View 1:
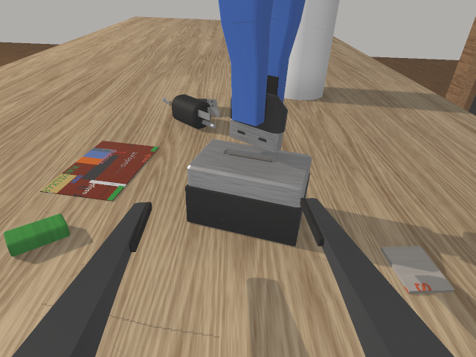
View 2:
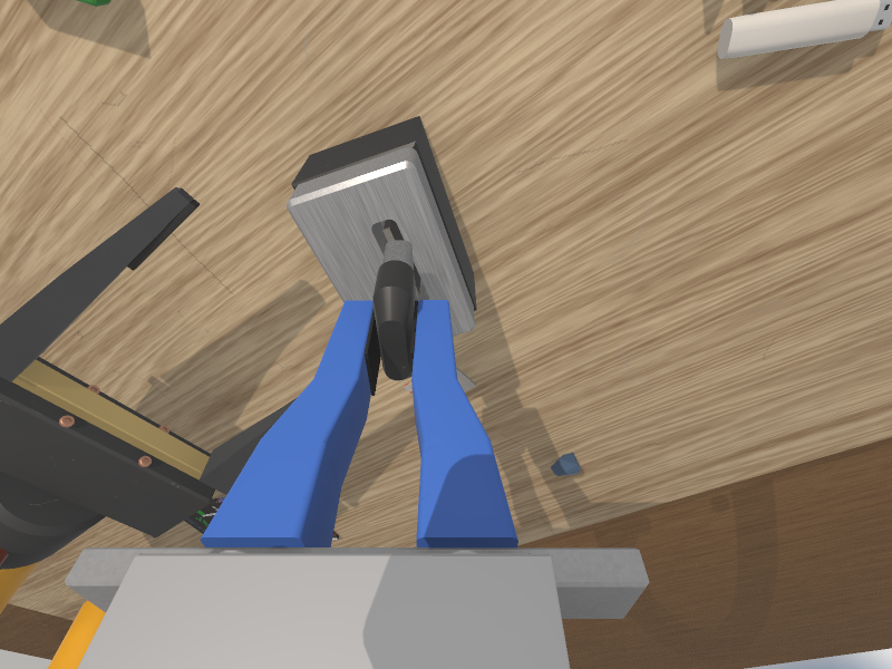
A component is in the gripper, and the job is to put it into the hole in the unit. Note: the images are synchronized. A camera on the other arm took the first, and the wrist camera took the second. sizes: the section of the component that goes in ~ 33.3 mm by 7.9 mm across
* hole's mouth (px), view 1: [250, 155]
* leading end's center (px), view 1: [254, 142]
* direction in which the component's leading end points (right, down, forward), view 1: [-0.07, 0.84, 0.53]
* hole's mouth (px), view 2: [402, 265]
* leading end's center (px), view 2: [402, 285]
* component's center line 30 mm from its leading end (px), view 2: [394, 352]
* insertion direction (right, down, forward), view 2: [0.00, -0.66, 0.75]
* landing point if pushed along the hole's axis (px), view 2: [404, 269]
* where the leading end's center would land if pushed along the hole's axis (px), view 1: [253, 155]
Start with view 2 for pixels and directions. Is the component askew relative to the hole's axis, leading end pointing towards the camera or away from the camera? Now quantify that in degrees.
towards, 2°
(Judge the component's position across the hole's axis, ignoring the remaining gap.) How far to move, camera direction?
1.5 mm toward the camera.
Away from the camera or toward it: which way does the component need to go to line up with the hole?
toward
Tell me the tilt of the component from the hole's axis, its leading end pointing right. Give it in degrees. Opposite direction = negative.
0
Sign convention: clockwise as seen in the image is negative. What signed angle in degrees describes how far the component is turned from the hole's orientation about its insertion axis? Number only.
-18
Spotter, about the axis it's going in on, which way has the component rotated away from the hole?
Clockwise
